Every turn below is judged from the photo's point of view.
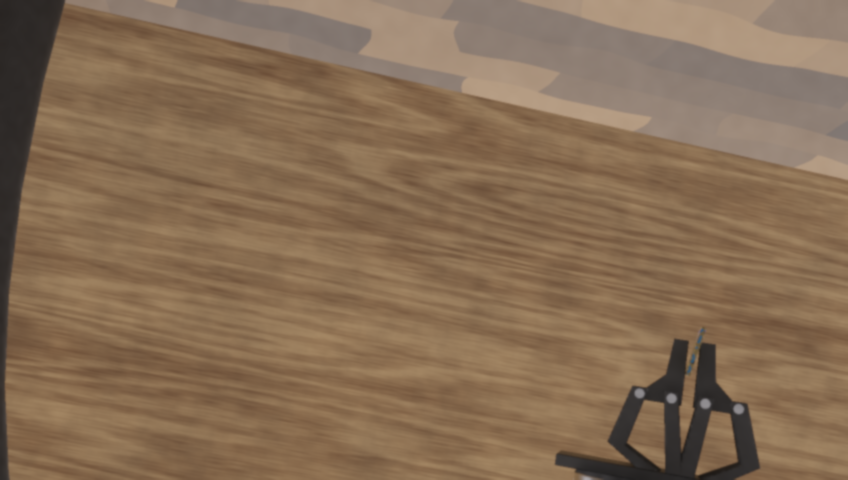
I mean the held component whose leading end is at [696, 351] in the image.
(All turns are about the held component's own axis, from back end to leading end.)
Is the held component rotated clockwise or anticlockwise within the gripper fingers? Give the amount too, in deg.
11° clockwise
